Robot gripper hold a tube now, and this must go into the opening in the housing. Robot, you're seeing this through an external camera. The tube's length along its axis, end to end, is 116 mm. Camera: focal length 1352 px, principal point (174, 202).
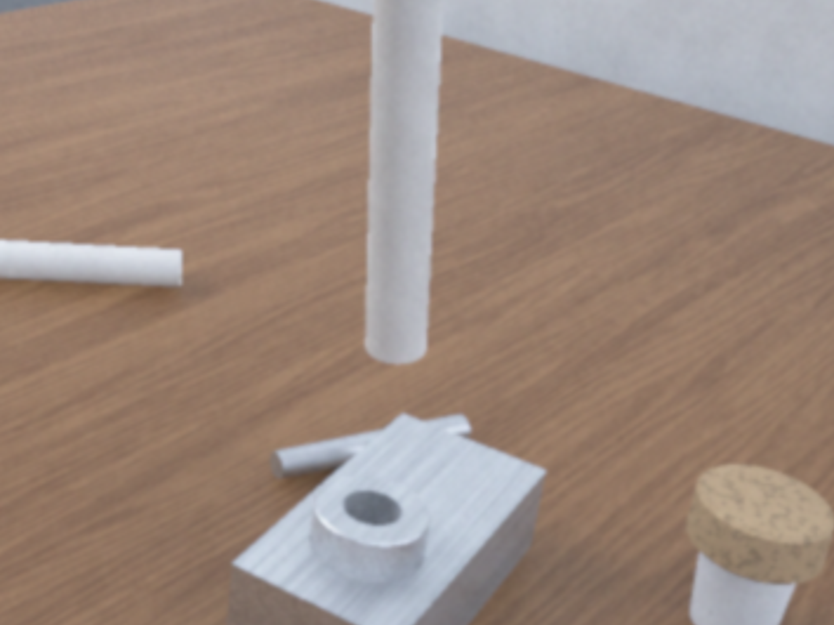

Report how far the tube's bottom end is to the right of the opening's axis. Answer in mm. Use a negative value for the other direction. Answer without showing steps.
0
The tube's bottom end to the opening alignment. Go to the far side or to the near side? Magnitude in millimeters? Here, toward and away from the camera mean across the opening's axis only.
0 mm
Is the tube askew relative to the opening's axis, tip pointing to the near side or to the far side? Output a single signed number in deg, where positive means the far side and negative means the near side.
7.2
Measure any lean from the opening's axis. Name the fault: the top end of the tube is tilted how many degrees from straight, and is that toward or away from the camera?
7.2 degrees toward the camera
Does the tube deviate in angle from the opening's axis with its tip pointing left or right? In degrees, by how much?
Right, 5.1°
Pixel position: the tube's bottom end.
(395, 346)
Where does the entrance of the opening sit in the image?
(372, 507)
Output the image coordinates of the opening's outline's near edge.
(369, 525)
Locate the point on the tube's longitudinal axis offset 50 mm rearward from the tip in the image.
(403, 138)
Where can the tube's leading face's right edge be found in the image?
(426, 348)
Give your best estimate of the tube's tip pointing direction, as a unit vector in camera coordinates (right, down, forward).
[0.05, 0.88, 0.48]
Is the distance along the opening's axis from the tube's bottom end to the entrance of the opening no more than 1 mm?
No
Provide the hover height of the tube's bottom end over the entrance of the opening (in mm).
42 mm
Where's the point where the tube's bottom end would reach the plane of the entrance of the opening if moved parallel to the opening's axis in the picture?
(372, 507)
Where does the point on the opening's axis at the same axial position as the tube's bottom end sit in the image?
(395, 346)
